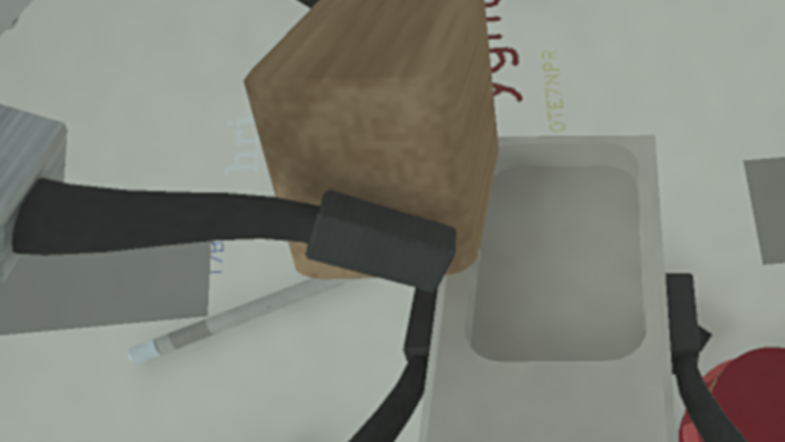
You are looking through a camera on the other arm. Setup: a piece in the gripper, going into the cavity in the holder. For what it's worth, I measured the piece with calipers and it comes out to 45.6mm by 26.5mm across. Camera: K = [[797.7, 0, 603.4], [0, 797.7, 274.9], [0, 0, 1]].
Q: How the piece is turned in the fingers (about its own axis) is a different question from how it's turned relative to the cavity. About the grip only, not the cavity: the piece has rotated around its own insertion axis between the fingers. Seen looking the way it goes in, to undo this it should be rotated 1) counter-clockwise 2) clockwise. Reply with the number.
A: 1

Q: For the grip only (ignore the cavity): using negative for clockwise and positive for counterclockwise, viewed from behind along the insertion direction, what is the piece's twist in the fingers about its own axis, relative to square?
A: -3.8°

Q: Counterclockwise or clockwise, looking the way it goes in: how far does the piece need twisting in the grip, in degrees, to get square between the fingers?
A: counterclockwise, 3.8 degrees

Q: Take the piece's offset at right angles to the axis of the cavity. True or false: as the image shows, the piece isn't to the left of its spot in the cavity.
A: False

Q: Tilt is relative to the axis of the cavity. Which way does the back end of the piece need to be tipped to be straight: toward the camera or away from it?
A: The back end needs to be tipped toward the camera.

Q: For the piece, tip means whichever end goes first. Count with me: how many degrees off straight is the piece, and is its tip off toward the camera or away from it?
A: 19.9 degrees, toward the camera.
